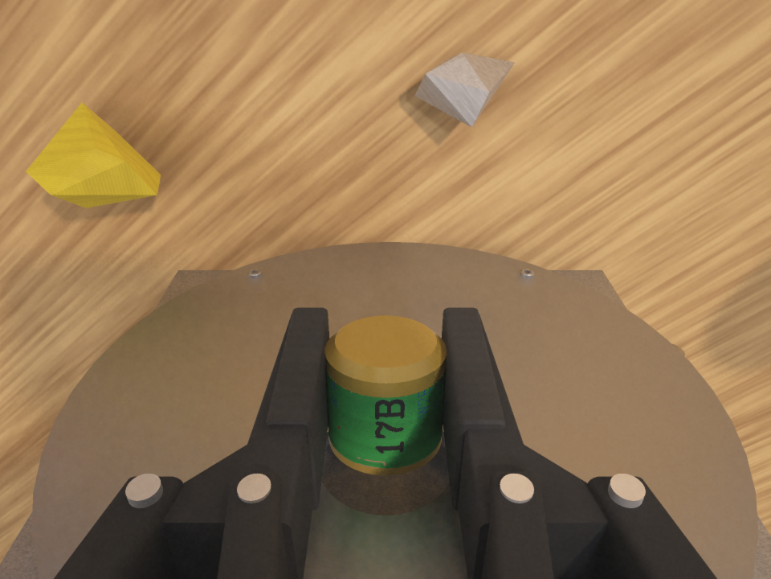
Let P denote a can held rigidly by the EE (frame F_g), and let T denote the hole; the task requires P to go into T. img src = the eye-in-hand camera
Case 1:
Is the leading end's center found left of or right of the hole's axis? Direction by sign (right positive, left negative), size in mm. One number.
0
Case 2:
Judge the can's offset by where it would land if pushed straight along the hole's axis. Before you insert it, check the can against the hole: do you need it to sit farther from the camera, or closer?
Closer
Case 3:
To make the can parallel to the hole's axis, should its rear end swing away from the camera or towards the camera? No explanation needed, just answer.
towards
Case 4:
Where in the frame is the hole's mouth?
[385, 455]
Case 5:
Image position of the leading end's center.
[385, 442]
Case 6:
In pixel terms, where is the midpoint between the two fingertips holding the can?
[385, 349]
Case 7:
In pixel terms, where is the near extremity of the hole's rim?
[385, 515]
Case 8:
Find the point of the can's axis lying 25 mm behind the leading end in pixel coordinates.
[385, 341]
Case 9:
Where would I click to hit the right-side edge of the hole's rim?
[454, 455]
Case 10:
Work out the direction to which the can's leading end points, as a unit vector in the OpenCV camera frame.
[0.00, 0.90, 0.43]
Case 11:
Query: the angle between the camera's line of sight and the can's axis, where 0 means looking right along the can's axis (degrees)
49.7 degrees
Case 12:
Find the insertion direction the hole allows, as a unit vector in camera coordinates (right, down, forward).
[0.00, 0.85, 0.53]
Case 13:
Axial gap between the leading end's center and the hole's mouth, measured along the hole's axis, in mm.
2 mm
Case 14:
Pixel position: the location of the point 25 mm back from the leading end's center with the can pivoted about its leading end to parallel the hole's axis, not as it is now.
[385, 350]
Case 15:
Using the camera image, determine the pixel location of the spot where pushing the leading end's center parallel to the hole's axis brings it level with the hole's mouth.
[385, 450]
